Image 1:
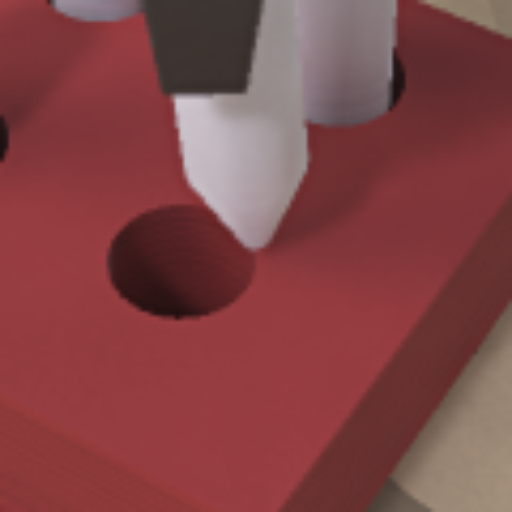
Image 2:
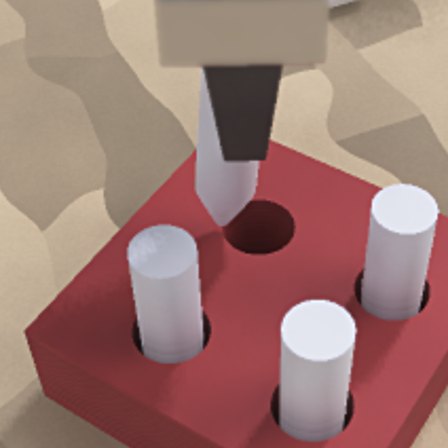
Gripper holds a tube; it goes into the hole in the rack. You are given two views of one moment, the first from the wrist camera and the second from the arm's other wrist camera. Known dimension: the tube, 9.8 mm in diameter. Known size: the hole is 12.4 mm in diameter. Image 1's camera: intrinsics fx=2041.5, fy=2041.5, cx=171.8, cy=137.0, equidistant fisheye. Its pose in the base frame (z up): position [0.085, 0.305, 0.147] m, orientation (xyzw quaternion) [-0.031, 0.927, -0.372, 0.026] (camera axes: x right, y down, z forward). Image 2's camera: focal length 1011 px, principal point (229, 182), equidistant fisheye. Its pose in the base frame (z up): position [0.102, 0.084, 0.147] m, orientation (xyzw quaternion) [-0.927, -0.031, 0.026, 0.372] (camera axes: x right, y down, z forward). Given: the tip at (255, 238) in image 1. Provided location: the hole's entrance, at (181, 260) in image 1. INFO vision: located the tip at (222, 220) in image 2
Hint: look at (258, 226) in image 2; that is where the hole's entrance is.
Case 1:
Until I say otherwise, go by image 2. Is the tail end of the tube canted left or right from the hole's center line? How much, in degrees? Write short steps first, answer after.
Tip at (222, 220)
10 mm back along its center line: (225, 180)
If it were straight, that would be at (220, 178)
The difference has a component of 5.5 px right
At about 6.28 px/mm, that's 5.5 / 6.28 = 0.9 mm
Its tail end leans asin(0.9 / 10) = 5° that way, so its tip points left
=> 5° right
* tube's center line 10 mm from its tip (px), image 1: (245, 150)
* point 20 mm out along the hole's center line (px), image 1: (176, 87)
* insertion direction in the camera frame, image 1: [0.02, 0.69, 0.72]
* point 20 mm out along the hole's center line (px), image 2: (258, 140)
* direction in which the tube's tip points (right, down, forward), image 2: [-0.06, 0.66, 0.75]
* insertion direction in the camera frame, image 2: [0.02, 0.69, 0.72]
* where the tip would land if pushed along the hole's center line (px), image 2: (222, 229)
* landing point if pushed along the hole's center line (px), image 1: (255, 255)
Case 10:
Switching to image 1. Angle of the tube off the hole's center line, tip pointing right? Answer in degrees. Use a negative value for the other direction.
+5
